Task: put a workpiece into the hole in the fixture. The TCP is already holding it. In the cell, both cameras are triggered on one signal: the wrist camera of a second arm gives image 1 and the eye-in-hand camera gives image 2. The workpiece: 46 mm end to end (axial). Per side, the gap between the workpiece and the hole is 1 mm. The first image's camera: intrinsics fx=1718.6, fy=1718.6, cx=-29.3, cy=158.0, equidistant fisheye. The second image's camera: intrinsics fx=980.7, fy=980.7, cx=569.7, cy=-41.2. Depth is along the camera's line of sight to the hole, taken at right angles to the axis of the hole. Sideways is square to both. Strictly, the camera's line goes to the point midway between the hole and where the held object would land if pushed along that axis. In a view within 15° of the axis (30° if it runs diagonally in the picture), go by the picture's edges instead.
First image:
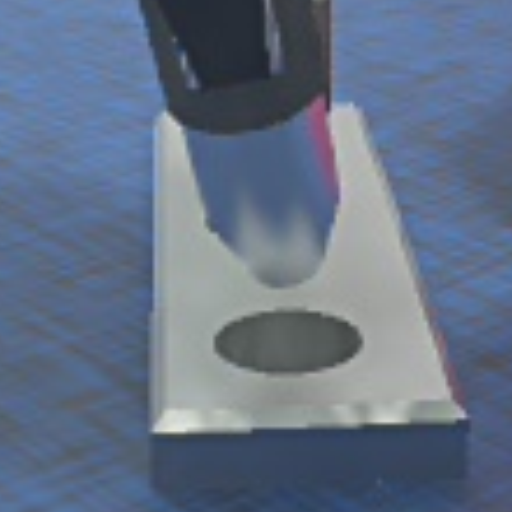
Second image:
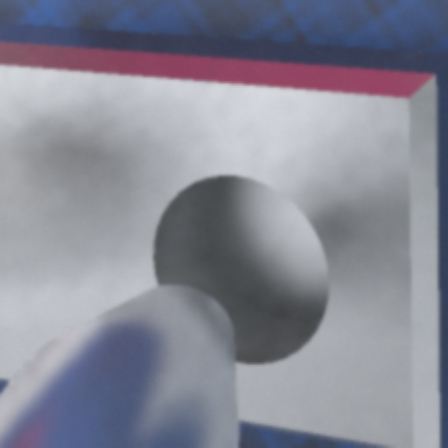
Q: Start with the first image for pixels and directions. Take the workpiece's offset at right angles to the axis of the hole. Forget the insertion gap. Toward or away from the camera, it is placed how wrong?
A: Too much toward the camera
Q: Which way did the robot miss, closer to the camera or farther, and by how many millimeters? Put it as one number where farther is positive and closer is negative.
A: -1.5 mm
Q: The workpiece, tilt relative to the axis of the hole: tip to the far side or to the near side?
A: far side
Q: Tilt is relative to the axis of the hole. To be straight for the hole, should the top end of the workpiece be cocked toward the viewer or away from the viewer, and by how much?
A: Away from the viewer, 14°
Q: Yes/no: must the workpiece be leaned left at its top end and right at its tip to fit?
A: no
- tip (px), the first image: (286, 264)
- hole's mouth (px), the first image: (288, 340)
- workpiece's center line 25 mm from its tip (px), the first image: (250, 102)
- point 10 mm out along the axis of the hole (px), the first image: (287, 271)
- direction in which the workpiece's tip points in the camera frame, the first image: [0.28, 0.82, 0.50]
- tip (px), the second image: (179, 331)
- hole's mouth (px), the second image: (239, 270)
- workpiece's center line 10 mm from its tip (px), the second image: (129, 415)
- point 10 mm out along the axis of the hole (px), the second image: (176, 318)
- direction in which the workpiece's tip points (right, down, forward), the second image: [0.02, -0.31, 0.95]
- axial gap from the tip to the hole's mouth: 1.17 cm
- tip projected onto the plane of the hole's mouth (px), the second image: (252, 273)
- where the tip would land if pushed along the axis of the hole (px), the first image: (287, 346)
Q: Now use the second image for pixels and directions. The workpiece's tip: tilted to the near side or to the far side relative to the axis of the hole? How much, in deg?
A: far side, 4 degrees
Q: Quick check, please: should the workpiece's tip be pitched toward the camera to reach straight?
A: Yes
